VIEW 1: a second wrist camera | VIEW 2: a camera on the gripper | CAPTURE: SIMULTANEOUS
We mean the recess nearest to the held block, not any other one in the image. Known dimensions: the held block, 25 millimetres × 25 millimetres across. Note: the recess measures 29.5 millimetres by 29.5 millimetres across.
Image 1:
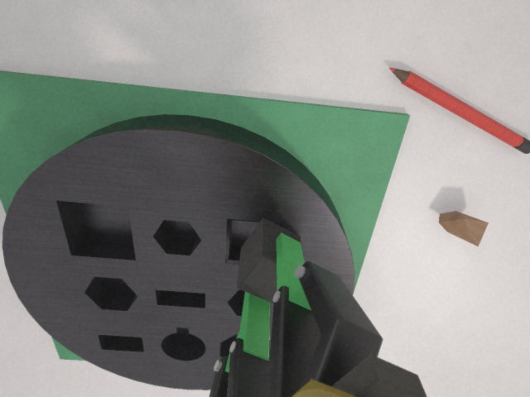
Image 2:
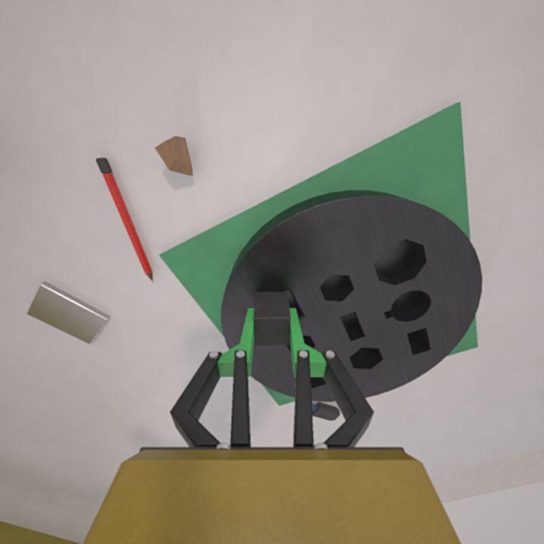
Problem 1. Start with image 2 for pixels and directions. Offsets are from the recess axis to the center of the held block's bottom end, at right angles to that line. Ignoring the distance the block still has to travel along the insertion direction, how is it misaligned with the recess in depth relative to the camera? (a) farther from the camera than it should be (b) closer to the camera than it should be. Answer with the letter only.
b
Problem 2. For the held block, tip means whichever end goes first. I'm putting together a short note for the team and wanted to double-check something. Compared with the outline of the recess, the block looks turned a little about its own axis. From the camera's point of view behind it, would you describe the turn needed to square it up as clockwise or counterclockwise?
Counterclockwise
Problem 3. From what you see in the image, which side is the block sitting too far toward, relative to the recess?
The left
